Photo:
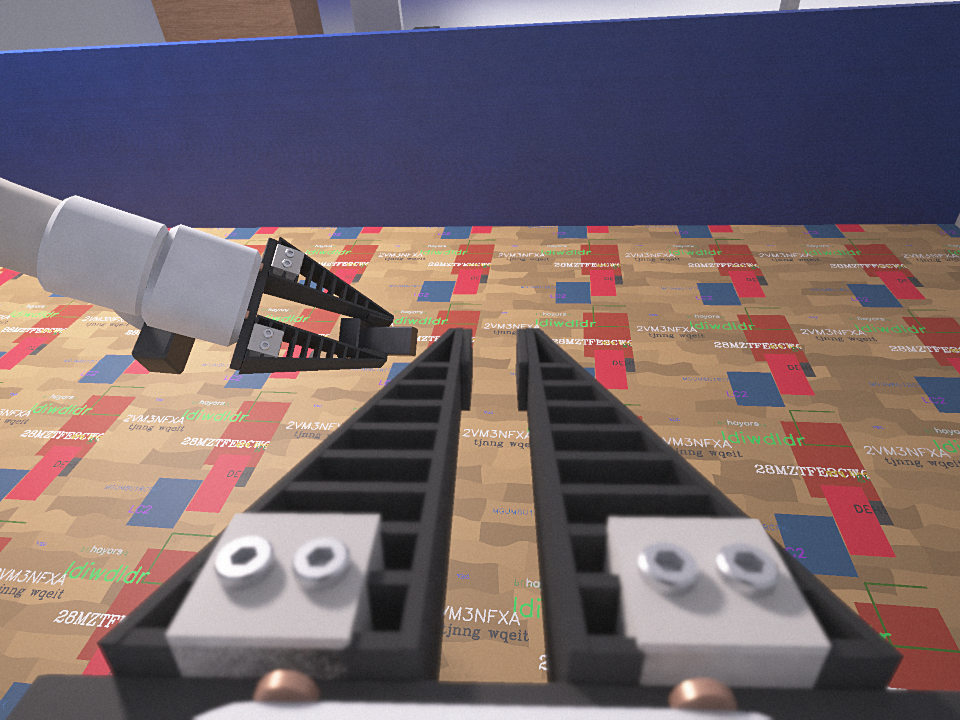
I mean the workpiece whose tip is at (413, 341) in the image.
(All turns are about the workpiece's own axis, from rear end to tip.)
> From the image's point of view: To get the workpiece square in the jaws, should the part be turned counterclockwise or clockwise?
clockwise
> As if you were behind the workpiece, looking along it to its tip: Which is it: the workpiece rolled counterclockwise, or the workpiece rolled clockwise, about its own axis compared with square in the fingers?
clockwise
